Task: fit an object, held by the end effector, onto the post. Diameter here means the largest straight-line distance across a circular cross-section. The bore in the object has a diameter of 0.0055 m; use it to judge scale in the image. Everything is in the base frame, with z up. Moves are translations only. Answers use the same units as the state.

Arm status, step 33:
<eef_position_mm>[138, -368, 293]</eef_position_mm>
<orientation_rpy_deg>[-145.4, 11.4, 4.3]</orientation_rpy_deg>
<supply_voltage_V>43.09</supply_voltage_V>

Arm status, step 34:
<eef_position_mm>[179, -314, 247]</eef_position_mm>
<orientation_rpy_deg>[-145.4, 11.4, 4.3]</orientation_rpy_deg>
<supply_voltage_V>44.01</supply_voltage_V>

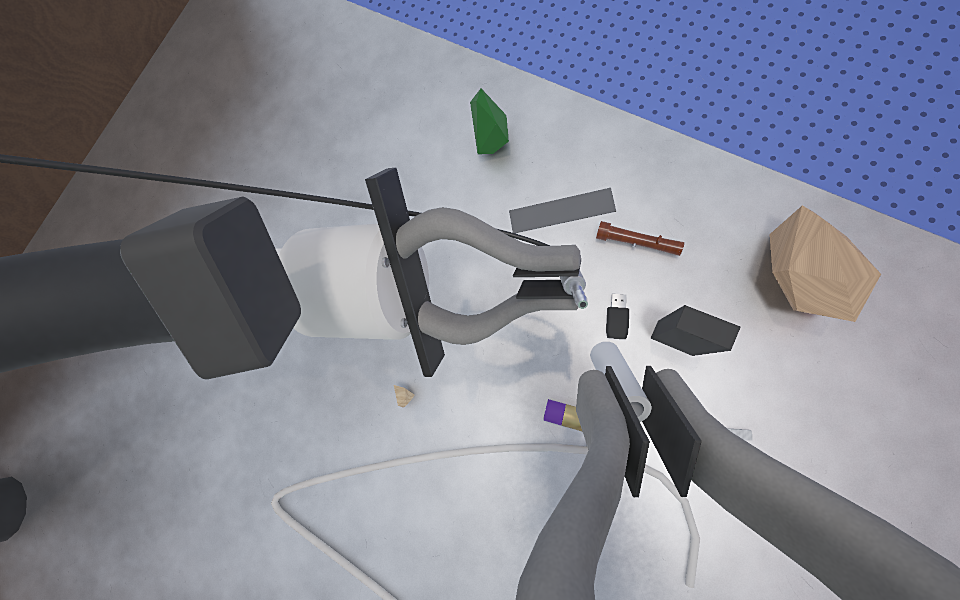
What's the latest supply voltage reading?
44.01 V

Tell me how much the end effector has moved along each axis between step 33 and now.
[41, 54, -46]
